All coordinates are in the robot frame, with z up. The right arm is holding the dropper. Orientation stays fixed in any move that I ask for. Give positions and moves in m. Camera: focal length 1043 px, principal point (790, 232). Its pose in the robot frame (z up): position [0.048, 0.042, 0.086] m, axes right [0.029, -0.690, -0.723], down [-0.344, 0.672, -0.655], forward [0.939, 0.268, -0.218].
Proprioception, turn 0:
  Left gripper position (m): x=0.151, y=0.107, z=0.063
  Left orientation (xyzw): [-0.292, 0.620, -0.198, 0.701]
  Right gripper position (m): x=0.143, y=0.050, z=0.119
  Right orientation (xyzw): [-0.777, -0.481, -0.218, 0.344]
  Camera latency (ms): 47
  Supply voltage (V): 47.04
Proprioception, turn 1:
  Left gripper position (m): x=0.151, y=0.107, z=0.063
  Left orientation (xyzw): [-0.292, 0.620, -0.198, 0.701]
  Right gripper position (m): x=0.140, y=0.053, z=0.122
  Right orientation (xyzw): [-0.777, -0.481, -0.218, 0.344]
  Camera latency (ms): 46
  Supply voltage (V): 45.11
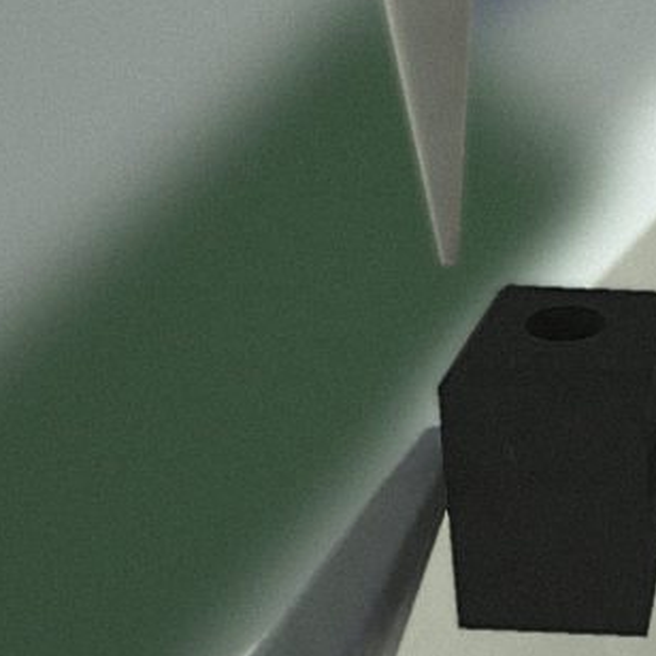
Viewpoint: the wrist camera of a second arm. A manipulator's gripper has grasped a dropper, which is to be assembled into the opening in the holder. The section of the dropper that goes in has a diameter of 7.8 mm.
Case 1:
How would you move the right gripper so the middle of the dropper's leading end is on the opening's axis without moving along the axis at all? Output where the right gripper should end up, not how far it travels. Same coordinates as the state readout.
x=0.146, y=0.047, z=0.115
